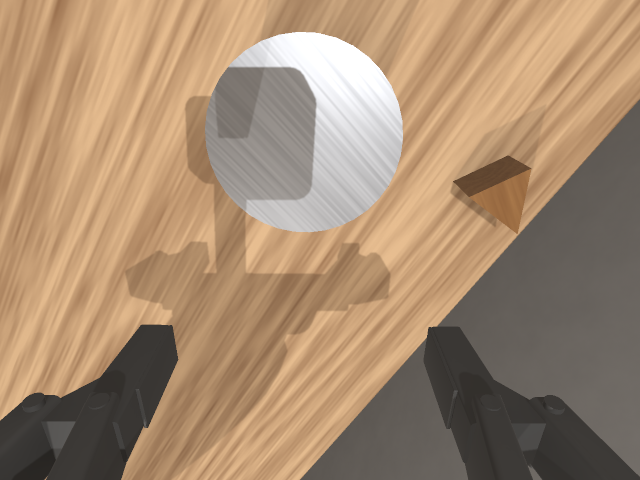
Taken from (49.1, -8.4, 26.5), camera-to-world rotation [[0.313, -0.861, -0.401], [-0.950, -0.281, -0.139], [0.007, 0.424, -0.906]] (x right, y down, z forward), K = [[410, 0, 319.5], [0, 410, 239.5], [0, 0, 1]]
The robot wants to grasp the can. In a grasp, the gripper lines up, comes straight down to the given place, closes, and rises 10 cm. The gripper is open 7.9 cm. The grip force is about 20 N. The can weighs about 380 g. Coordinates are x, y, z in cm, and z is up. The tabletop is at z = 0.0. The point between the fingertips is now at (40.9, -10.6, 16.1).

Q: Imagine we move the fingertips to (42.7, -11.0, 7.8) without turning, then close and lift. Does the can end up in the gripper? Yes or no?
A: No

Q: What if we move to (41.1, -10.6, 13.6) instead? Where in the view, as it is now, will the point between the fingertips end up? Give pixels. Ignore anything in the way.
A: (305, 293)

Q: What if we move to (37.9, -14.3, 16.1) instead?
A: (375, 431)
